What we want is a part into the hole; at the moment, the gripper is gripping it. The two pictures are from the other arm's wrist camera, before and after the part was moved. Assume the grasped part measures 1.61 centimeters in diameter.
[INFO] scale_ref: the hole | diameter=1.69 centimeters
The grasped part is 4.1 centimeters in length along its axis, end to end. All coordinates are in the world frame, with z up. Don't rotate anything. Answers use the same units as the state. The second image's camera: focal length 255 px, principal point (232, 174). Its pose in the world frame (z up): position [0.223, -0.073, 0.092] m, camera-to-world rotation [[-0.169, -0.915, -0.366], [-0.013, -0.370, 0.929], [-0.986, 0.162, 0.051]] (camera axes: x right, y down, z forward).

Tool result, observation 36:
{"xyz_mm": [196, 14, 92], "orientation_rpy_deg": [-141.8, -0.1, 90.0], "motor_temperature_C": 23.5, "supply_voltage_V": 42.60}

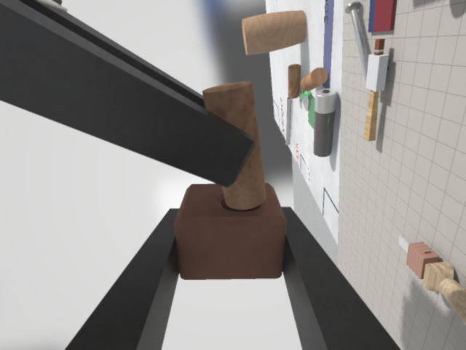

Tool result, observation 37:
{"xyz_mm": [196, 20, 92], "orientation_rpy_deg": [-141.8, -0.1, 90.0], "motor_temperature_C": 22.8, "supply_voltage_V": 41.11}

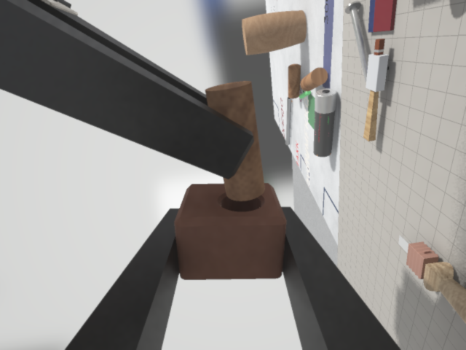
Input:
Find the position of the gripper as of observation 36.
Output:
[196, 14, 92]
